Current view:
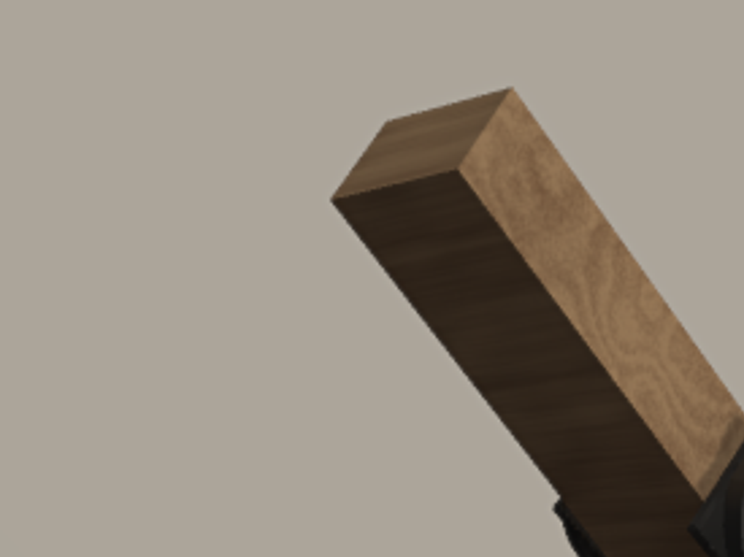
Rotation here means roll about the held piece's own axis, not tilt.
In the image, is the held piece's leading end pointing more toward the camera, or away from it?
toward

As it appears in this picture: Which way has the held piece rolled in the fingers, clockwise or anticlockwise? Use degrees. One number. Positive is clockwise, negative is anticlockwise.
-13

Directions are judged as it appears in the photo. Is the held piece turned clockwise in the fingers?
no
